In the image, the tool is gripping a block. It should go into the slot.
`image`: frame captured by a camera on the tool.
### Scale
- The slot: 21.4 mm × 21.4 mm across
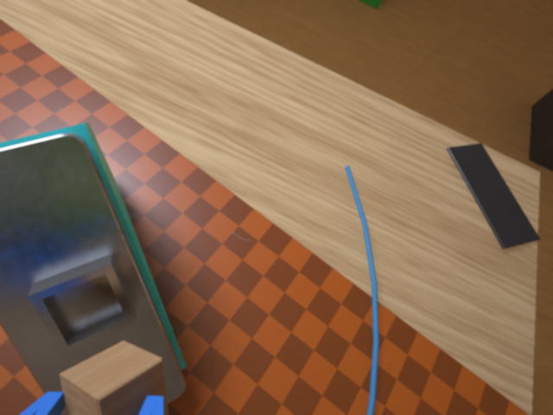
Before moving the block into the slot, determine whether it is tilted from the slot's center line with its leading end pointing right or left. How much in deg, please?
left, 28 degrees
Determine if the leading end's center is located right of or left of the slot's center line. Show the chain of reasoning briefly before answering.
Leading end at (97, 384), slot at (86, 310)
Gap along the axis ≈ 27.2 mm
Pushed straight in, it lands at (98, 337)
Its miss has a component of 13.7 px right
Scale that way ≈ 3.0 px/mm
Offset = 13.7 / 3.0 = 4.6 mm
Answer: right
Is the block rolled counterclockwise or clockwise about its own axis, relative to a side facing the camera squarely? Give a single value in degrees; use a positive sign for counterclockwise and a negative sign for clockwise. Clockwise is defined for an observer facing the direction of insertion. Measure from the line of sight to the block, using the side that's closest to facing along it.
-34
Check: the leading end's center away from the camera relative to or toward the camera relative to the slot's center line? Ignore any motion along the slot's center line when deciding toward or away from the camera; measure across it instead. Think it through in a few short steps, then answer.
Leading end at (97, 384), slot at (86, 310)
Gap along the axis ≈ 27.2 mm
Pushed straight in, it lands at (98, 337)
Its miss has a component of 28.4 px away from the camera
Scale that way ≈ 2.39 px/mm
Offset = 28.4 / 2.39 = 11.9 mm
Answer: away
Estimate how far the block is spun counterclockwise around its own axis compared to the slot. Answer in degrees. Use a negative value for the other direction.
-15
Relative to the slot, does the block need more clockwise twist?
No.
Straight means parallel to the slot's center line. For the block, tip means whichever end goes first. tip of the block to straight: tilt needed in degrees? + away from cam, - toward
-12°
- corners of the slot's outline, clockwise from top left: (41, 299), (105, 274), (126, 319), (68, 345)
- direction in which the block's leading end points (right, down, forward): [-0.83, -0.03, 0.56]
